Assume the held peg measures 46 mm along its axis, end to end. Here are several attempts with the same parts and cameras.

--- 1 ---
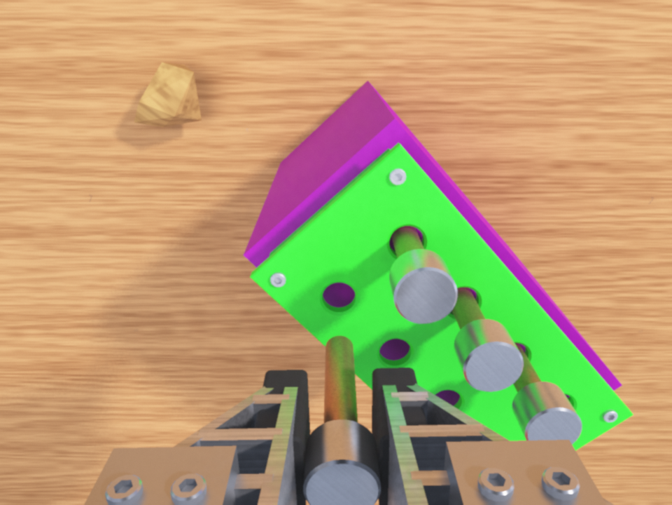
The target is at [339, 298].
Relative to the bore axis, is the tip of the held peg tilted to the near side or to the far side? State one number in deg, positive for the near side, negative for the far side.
0
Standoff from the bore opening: 15.2 mm

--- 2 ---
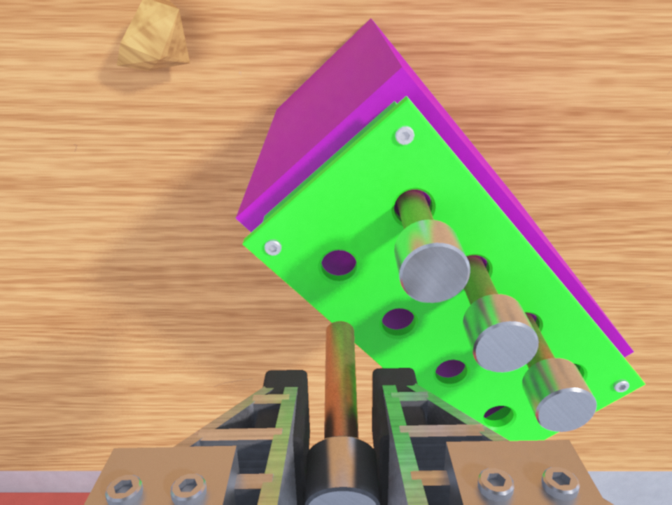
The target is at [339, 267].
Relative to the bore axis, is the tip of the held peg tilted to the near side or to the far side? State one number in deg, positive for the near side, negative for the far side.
7
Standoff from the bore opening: 10.8 mm

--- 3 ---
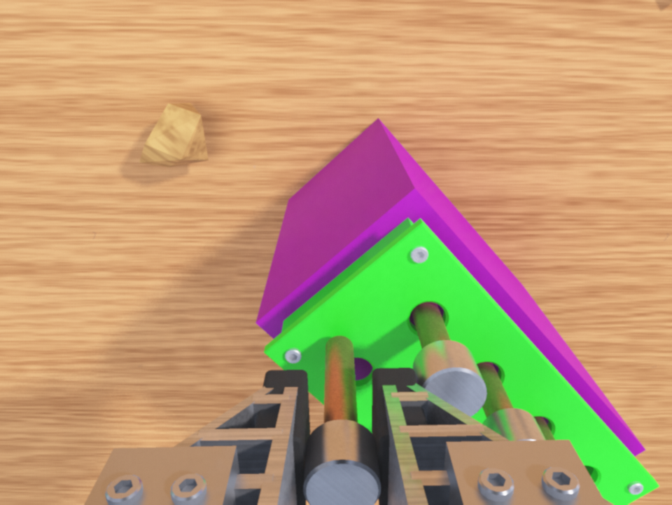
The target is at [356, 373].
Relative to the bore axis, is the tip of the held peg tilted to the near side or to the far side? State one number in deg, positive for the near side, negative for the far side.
0
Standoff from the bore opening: 2.5 mm

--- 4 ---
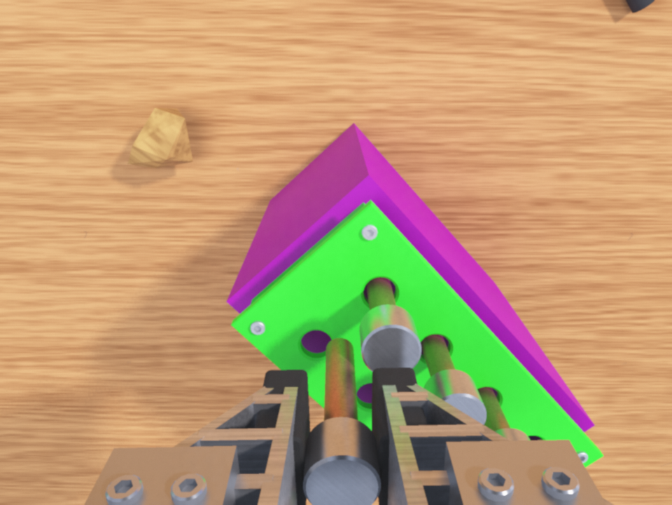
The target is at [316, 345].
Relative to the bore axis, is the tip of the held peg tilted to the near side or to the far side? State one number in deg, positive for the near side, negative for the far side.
0
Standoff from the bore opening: 16.2 mm

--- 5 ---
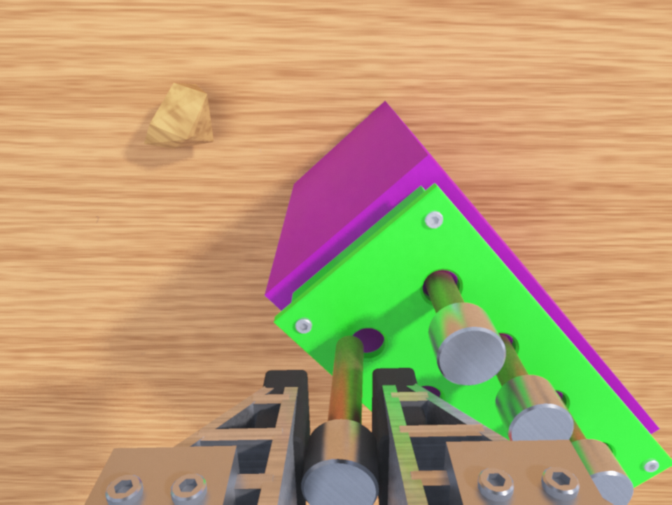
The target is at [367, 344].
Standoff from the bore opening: 3.1 mm

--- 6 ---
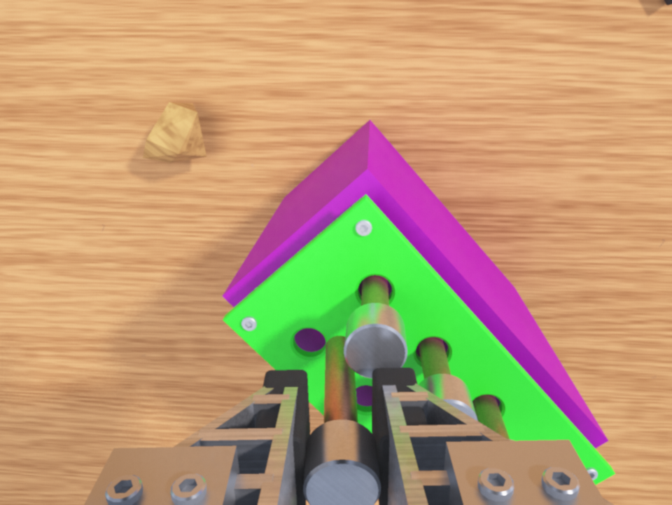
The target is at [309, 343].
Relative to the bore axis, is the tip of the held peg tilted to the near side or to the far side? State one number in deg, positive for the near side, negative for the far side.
2
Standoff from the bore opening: 11.7 mm

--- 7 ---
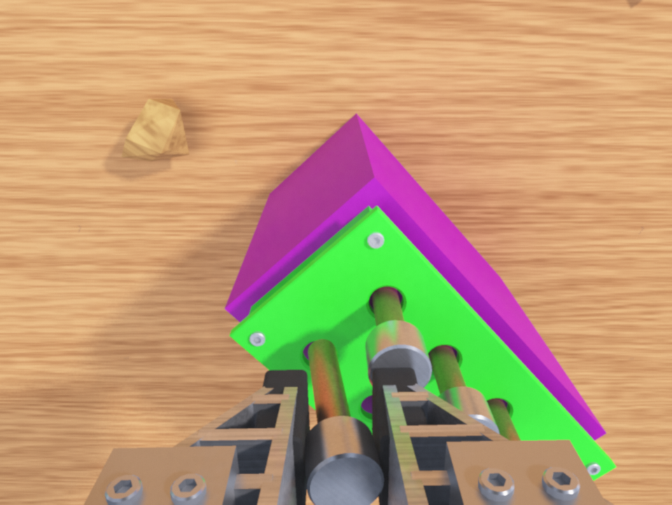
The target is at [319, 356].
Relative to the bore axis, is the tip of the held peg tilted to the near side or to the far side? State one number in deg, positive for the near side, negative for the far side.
-3
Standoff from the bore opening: 8.9 mm

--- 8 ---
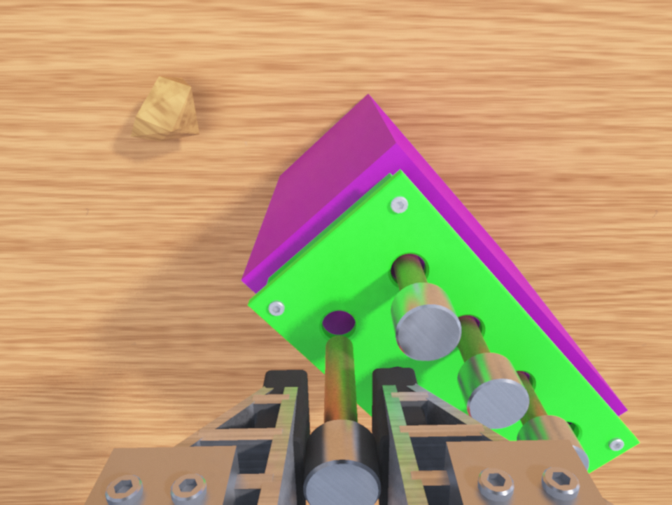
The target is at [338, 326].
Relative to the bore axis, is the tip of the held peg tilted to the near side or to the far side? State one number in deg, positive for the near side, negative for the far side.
0
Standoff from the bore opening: 9.1 mm
